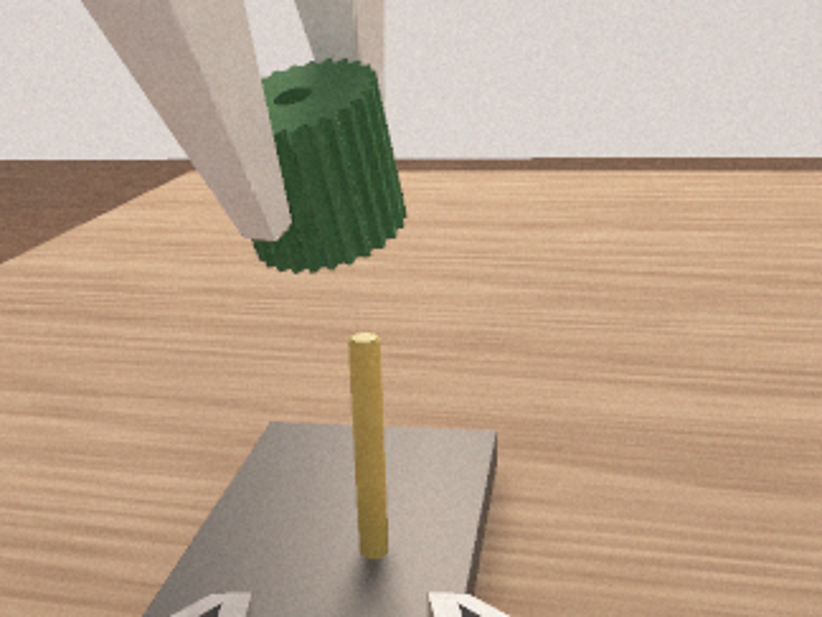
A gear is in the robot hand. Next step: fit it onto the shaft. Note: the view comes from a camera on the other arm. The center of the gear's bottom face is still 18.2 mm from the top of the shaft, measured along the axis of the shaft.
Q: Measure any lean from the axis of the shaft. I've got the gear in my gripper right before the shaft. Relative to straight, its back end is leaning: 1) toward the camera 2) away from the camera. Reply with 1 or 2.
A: 1

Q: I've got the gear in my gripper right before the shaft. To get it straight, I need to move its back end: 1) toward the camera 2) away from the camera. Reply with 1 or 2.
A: 2

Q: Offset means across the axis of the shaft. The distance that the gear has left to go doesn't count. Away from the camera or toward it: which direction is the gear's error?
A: Away from the camera.

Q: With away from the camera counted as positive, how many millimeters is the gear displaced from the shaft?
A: 3 mm

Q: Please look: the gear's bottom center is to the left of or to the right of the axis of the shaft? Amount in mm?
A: left, 5 mm

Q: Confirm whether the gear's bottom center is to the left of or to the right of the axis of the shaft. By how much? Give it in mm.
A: left, 5 mm

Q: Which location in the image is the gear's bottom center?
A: (330, 230)

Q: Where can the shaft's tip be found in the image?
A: (364, 337)

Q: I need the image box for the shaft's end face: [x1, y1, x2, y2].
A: [351, 332, 376, 341]

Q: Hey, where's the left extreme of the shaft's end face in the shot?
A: (351, 337)

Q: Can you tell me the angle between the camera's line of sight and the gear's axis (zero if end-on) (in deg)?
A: 62.7°

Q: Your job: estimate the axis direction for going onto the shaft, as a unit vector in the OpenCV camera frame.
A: [0.06, 0.88, 0.47]

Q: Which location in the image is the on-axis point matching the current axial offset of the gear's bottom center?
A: (359, 233)

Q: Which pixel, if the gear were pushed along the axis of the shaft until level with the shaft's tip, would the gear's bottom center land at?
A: (336, 333)
